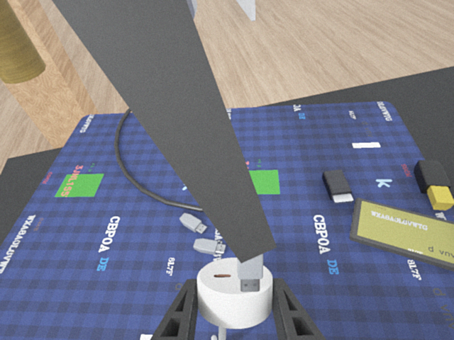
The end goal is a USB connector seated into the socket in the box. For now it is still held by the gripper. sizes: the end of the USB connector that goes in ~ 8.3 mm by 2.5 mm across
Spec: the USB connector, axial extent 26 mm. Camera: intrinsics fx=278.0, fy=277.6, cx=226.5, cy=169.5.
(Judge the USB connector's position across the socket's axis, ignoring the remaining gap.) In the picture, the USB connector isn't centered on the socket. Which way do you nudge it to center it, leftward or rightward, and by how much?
Leftward, 13 mm
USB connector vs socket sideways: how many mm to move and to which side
13 mm, left
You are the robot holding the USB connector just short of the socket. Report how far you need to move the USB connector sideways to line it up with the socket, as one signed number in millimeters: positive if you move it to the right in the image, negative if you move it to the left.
-13 mm
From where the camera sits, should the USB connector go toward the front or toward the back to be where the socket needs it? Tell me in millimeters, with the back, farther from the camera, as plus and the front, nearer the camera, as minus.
+22 mm
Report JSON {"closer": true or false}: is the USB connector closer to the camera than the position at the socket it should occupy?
{"closer": true}
